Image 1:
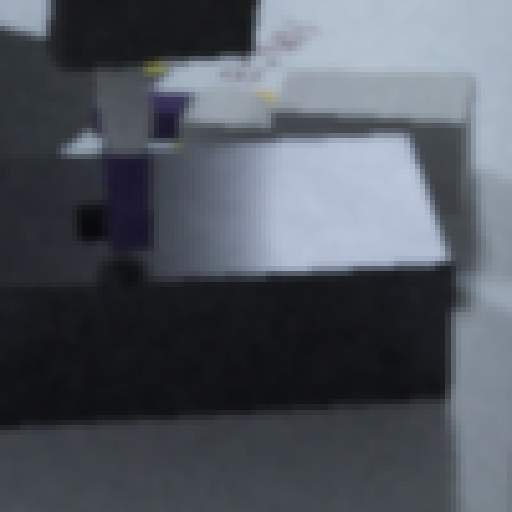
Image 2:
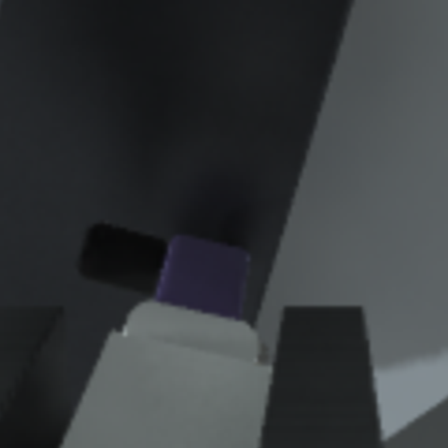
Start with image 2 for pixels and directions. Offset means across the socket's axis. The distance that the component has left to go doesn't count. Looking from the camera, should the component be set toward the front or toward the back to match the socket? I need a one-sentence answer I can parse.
It should be set toward the back.
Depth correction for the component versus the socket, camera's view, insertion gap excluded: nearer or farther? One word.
farther
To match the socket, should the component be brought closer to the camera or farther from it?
Farther
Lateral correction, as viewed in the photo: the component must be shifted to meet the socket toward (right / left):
Left
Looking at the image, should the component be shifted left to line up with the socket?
Yes
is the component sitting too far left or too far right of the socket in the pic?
too far right
